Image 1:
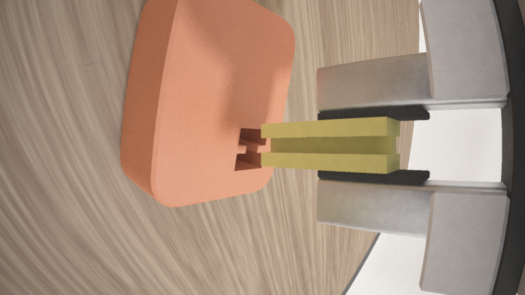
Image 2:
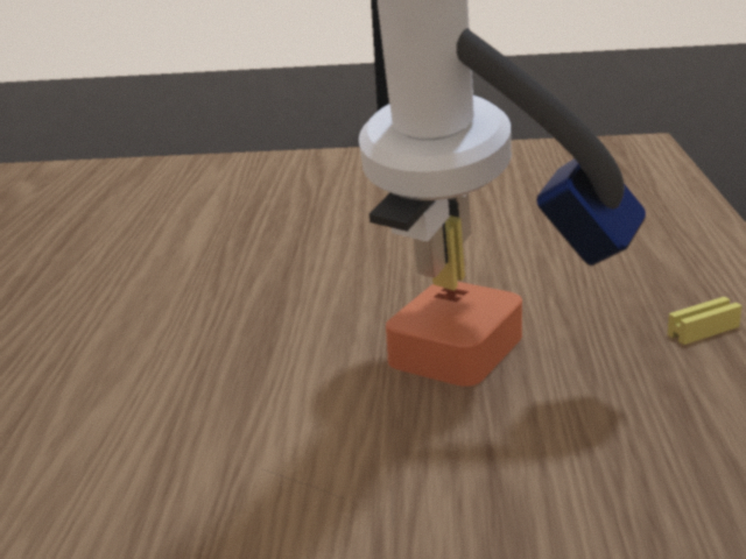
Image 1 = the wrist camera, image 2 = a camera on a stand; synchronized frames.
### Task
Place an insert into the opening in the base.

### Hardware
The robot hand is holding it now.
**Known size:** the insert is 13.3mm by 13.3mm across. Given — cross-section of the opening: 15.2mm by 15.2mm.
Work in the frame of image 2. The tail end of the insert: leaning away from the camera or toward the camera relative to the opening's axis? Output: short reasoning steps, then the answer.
If it were straight, the insert would be seen about 65° from end-on
It's seen about 52° from end-on
Its tail end leans 65 - 52 = 13° toward the camera, so its leading end points away from the camera
Final answer: Toward

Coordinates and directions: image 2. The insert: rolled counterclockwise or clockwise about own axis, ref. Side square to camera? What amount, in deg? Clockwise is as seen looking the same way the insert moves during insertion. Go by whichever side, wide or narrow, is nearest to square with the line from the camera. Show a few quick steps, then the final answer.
Across its leading end, its midline runs from (438, 277) to (459, 283)
Square to the camera, that would run from (437, 281) to (461, 279)
So it's rolled about 30° clockwise
Final answer: Clockwise, 30°

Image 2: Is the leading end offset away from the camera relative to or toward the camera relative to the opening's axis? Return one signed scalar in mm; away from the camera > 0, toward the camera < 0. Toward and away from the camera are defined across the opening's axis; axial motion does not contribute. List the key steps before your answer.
Image 2: leading end at (449, 280), opening at (451, 294)
Image 1: leading end at (274, 145), opening at (251, 149)
Let g be the gap along the axis, d the offset away from image 2's camera, and s the offset to the right in image 2
s ≈ -0.9 mm
In image 2 it looks 7.6 mm out along the axis: 0.9 g + 0.44 d = 7.6
In image 1 it looks -3.6 mm across the axis (down is positive): 0.76 d + 0.65 s = -3.6
Solving: g = 10.4 mm, d = -4.0 mm
Final answer: -4.0
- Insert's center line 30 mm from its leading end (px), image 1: (359, 145)
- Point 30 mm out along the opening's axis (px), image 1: (325, 172)
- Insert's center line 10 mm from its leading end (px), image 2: (447, 266)
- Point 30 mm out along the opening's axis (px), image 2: (449, 245)
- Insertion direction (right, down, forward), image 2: [0.06, 0.90, 0.43]
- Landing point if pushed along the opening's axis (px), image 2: (449, 297)
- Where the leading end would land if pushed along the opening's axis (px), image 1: (251, 138)

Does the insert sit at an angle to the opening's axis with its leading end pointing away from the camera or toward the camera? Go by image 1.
Away

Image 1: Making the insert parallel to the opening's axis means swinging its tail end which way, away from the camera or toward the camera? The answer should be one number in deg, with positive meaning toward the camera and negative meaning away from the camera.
-6
